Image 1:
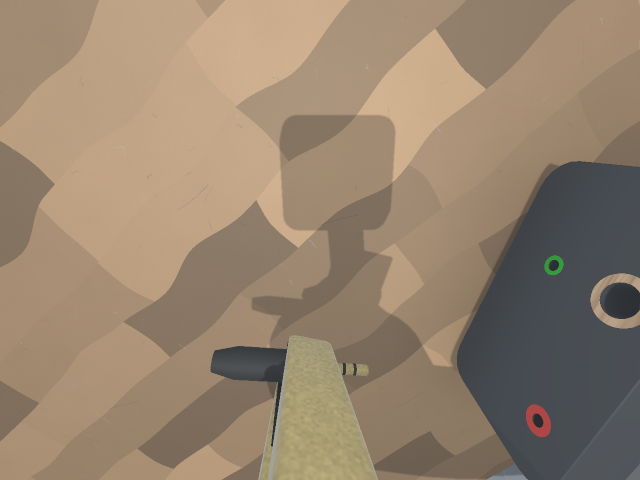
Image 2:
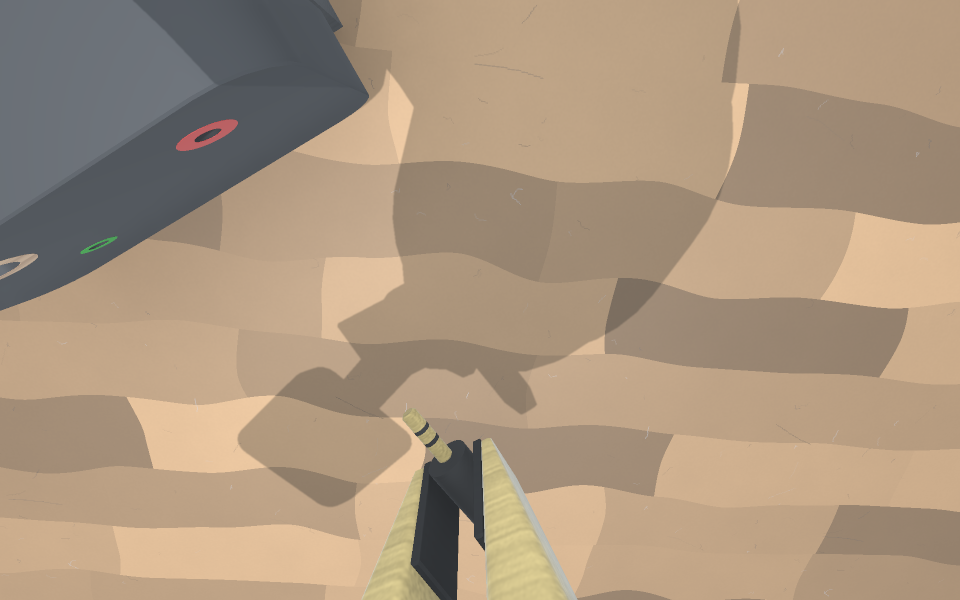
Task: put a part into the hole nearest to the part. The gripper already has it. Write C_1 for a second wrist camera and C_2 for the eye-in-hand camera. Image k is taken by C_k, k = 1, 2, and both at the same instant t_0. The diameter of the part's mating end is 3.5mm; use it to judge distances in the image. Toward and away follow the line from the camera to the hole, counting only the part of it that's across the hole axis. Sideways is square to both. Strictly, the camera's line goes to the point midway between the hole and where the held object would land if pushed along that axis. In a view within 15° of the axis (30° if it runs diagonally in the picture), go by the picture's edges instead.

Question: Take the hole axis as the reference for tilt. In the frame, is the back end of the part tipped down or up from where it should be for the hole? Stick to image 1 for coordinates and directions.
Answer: down
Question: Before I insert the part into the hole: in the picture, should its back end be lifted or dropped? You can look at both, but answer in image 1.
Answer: Lifted
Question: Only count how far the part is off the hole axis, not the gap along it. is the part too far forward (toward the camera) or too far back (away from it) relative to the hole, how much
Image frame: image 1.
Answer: too far back, 2 mm
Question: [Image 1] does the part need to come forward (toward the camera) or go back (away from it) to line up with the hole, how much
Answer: forward, 2 mm
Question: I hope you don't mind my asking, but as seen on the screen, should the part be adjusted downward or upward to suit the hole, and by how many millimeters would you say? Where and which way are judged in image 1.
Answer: Downward, 6 mm
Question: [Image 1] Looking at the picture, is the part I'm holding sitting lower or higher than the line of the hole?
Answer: higher
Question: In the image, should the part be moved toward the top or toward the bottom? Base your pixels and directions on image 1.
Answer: Bottom
